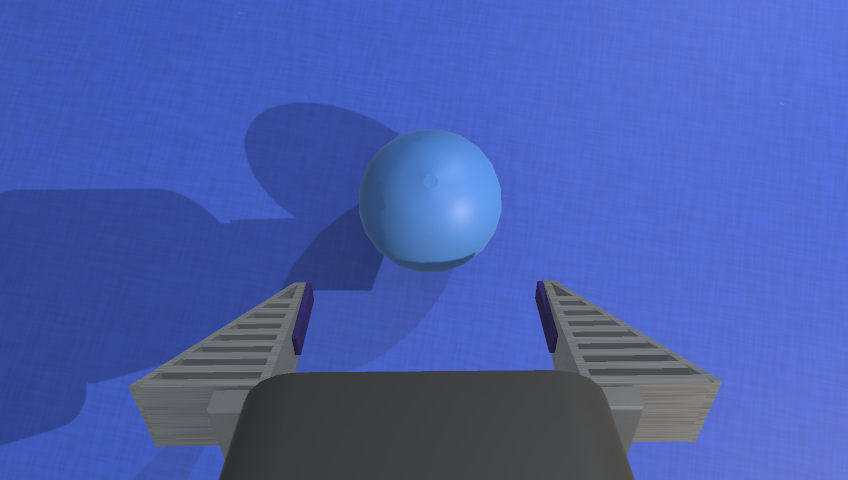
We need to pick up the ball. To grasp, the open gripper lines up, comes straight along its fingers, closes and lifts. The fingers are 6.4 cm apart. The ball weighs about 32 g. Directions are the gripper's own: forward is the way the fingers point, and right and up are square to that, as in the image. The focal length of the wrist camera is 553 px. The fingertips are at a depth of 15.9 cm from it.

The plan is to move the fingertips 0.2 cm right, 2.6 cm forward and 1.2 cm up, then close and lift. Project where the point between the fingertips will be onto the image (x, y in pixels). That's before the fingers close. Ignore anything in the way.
(430, 206)

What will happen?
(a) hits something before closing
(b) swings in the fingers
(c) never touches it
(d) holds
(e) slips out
d
